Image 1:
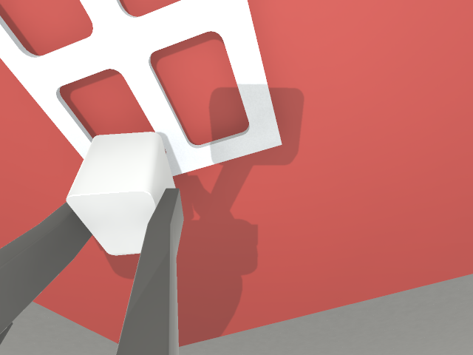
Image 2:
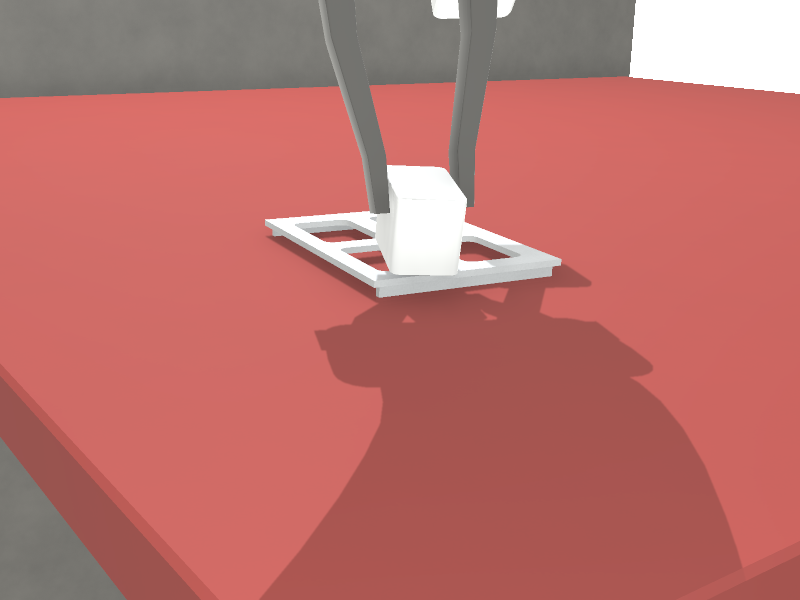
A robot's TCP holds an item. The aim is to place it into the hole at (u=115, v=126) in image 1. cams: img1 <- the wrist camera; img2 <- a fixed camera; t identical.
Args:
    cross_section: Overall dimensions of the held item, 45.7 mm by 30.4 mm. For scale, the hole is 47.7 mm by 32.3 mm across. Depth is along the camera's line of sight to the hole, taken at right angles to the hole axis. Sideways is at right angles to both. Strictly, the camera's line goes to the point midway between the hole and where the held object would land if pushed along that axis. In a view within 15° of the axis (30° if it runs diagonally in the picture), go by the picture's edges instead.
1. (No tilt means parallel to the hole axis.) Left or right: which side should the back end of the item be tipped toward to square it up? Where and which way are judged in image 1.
Left
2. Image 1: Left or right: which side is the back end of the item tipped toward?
Right
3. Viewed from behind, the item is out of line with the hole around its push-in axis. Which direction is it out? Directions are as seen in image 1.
Clockwise
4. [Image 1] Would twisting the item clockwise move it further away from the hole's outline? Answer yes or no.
Yes
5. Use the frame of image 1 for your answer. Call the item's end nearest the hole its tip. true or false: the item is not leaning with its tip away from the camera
true
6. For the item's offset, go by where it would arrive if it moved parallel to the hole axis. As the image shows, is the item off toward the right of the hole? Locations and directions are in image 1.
Yes
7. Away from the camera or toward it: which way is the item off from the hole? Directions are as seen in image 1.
away
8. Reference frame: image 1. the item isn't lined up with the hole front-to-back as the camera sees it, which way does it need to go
forward, toward the camera
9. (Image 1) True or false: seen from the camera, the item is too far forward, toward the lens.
False
